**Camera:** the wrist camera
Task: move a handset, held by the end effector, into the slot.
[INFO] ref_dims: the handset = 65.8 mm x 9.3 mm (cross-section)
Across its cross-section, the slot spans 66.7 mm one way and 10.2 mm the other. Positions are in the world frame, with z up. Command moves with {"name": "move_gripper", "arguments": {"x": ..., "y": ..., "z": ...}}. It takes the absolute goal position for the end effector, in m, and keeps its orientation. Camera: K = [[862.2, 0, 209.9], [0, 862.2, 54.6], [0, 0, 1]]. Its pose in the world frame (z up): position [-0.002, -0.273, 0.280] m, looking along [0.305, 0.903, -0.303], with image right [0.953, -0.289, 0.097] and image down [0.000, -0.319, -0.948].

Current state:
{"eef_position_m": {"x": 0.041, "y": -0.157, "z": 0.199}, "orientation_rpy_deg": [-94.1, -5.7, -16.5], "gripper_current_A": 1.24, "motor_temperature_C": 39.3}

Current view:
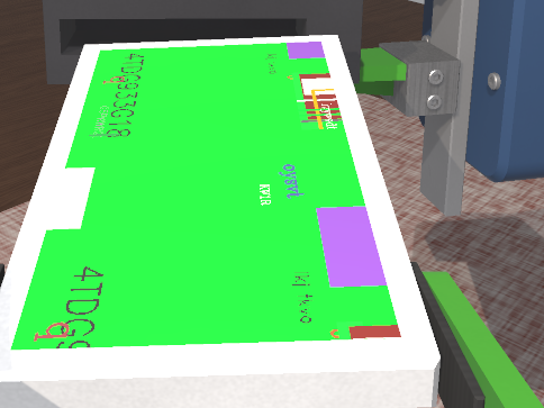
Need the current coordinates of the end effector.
{"x": 0.041, "y": -0.157, "z": 0.199}
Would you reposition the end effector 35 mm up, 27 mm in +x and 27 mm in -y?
{"name": "move_gripper", "arguments": {"x": 0.068, "y": -0.184, "z": 0.234}}
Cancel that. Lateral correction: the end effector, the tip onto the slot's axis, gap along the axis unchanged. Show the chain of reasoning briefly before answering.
Now at {"x": 0.041, "y": -0.157, "z": 0.199}
Move by {"x": -0.007, "y": 0.002, "z": 0.002}
x: 0.041 - 0.007 = 0.034
y: -0.157 + 0.002 = -0.155
z: 0.199 + 0.002 = 0.201
=> {"name": "move_gripper", "arguments": {"x": 0.034, "y": -0.155, "z": 0.201}}
